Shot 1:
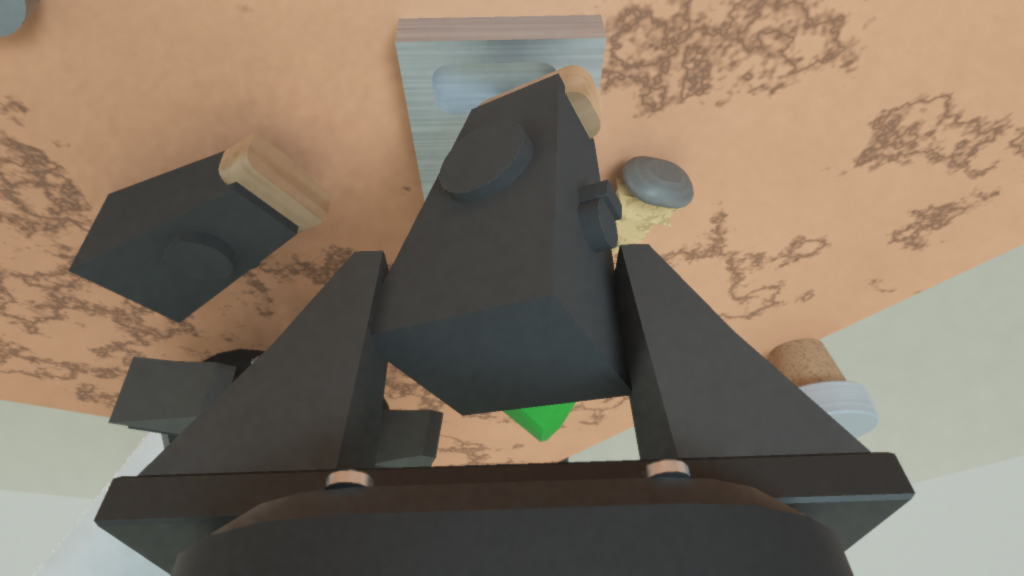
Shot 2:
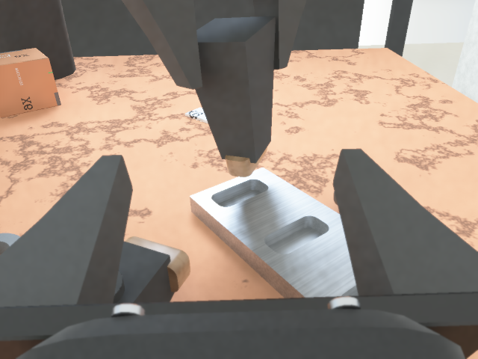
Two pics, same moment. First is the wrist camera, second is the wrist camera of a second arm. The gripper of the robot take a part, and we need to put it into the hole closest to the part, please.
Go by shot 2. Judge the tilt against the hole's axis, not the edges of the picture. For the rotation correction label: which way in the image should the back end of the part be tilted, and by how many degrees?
Right, 7°

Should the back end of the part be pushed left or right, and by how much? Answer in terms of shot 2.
Right, 7°

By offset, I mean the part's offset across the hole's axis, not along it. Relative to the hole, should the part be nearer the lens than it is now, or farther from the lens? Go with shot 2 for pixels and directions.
Nearer

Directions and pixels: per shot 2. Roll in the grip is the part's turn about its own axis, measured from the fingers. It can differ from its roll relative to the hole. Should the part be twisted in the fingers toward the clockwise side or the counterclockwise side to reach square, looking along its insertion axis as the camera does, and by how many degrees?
the clockwise side, 29 degrees

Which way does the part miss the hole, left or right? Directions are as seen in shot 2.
right

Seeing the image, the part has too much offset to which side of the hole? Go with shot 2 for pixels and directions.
The right

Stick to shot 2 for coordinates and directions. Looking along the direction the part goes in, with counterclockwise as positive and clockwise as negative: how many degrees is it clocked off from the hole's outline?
29°

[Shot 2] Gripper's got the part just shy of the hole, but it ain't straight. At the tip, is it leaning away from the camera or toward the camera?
Away
